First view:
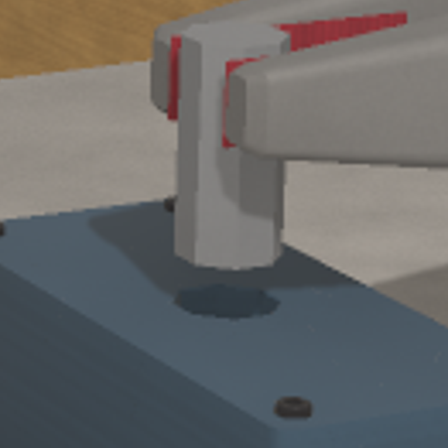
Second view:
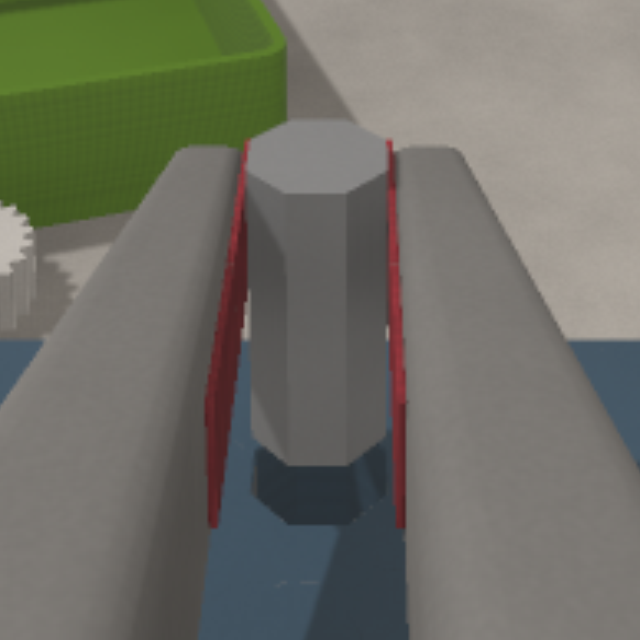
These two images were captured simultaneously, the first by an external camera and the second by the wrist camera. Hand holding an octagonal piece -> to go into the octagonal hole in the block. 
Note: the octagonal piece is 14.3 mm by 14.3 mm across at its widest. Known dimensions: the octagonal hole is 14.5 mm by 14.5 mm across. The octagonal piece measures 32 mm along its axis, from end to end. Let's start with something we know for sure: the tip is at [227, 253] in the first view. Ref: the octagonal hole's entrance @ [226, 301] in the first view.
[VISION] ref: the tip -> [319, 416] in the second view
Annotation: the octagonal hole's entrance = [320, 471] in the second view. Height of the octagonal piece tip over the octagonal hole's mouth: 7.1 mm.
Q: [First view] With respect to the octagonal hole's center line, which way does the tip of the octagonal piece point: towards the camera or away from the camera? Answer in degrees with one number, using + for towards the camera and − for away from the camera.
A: 0

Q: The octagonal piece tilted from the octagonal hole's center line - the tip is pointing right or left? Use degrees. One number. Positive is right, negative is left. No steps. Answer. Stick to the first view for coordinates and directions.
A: 0

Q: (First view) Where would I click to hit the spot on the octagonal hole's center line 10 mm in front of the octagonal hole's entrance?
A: [228, 233]

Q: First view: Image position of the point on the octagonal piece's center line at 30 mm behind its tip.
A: [235, 46]

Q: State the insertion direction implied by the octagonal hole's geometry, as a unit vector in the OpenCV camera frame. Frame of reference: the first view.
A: [-0.02, 0.98, 0.18]

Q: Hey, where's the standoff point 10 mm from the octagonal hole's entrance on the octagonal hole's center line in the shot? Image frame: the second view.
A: [319, 393]

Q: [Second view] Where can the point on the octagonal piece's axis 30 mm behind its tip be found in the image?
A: [317, 170]

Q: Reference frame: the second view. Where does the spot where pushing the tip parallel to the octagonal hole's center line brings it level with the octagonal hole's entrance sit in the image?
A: [320, 470]

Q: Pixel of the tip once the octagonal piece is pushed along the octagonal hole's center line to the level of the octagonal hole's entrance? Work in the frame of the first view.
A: [226, 301]
